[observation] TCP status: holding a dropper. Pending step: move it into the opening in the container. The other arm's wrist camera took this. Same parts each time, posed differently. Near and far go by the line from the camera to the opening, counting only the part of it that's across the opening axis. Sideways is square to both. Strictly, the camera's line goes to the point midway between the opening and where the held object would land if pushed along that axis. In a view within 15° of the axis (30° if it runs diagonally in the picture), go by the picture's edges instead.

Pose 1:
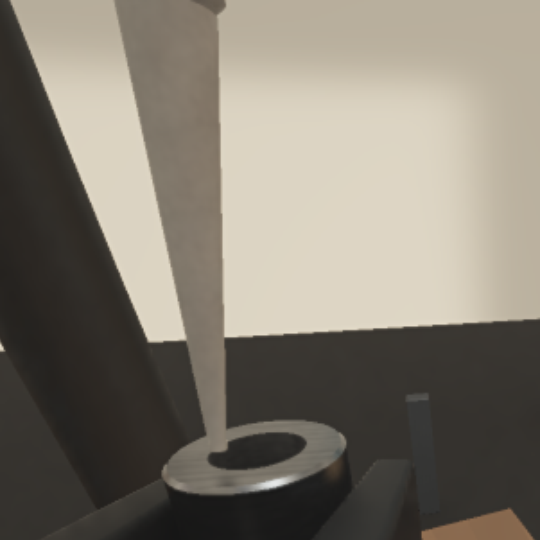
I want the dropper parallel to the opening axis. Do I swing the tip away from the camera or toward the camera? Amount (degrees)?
Away, 6°
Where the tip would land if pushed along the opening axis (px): (222,466)

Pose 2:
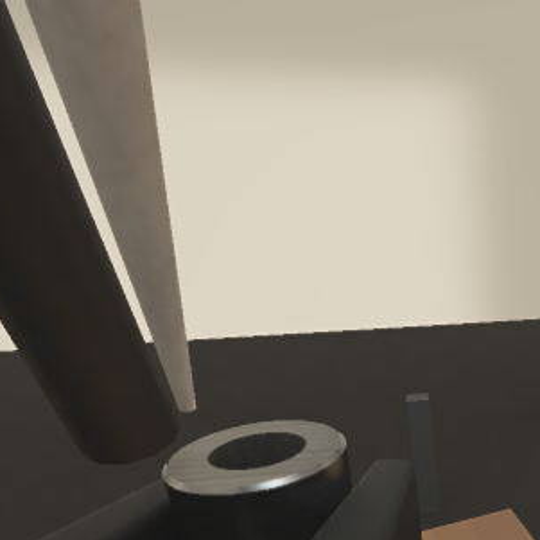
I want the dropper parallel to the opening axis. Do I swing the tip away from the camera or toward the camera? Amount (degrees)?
Toward, 14°
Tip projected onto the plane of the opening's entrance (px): (202,462)

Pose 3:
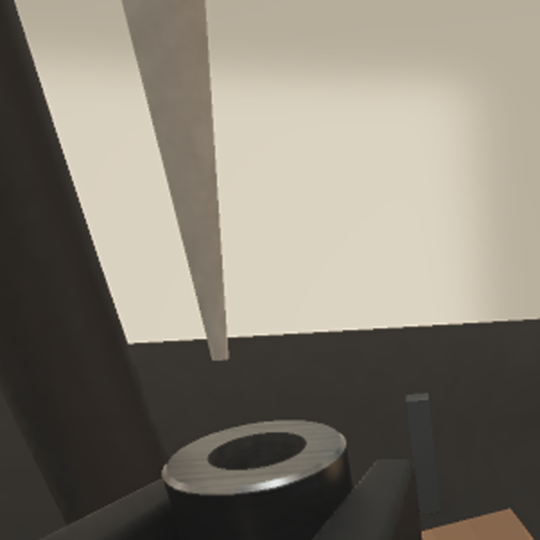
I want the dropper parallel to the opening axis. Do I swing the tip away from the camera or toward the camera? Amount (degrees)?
Away, 4°
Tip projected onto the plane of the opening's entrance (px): (242,453)

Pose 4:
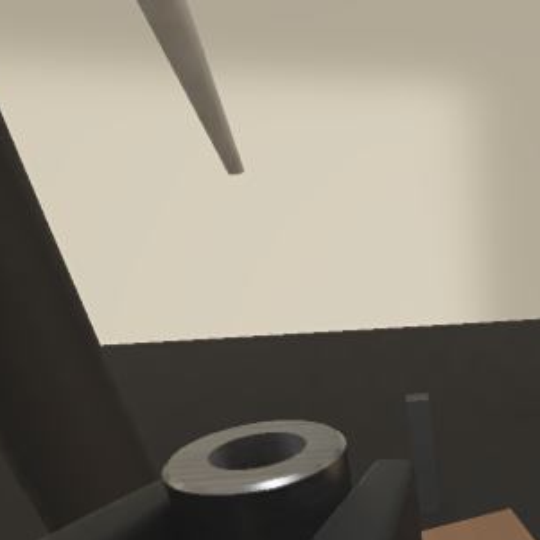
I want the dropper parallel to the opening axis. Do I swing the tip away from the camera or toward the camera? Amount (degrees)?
Toward, 16°
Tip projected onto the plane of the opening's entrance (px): (288,439)

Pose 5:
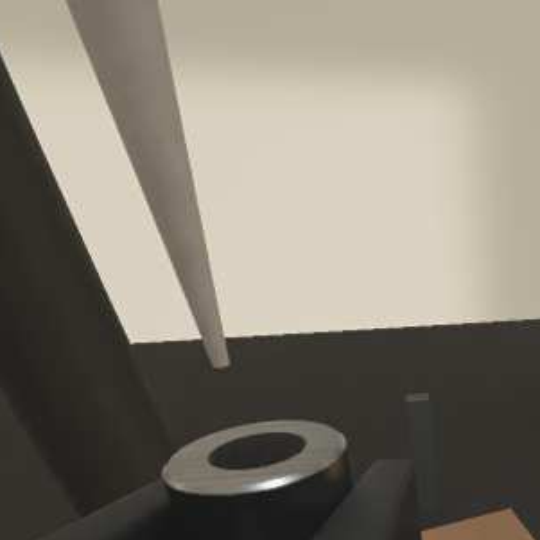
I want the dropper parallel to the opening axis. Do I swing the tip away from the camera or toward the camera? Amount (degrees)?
Toward, 3°
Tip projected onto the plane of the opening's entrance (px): (243,459)
